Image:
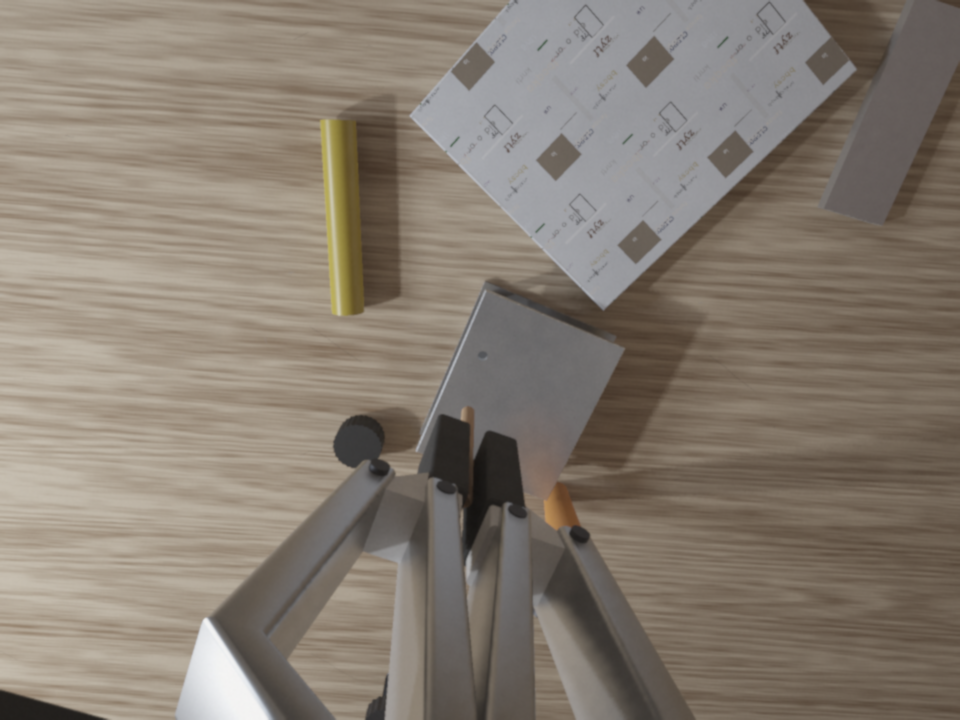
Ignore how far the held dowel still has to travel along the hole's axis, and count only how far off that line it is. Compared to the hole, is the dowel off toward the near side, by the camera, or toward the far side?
Toward the near side, 6 mm.

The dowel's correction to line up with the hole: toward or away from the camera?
Away

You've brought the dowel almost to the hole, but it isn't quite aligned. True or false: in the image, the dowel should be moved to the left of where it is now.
False

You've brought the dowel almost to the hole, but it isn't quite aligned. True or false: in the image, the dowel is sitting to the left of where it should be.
True

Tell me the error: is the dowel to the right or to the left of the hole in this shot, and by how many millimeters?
To the left, 5 millimeters
